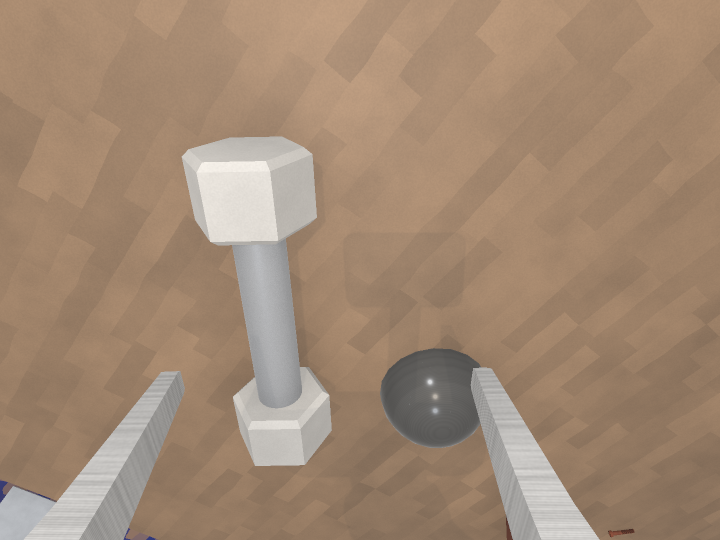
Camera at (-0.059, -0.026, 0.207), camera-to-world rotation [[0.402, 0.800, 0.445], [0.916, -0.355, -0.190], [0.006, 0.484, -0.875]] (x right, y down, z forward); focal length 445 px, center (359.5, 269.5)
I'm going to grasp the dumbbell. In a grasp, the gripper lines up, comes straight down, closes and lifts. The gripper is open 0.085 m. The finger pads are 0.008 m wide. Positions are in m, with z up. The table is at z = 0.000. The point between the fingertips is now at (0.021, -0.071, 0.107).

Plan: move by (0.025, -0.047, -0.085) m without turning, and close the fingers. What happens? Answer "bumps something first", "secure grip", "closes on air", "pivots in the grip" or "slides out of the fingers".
secure grip

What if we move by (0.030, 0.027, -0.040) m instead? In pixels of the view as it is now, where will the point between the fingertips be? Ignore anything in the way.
(429, 338)

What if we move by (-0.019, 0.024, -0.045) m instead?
(373, 231)

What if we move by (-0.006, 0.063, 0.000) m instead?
(536, 288)

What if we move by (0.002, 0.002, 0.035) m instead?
(329, 489)

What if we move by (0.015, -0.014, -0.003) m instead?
(309, 418)

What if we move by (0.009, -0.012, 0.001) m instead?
(305, 412)

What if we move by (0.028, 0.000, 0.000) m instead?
(364, 437)

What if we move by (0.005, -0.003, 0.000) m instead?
(326, 393)
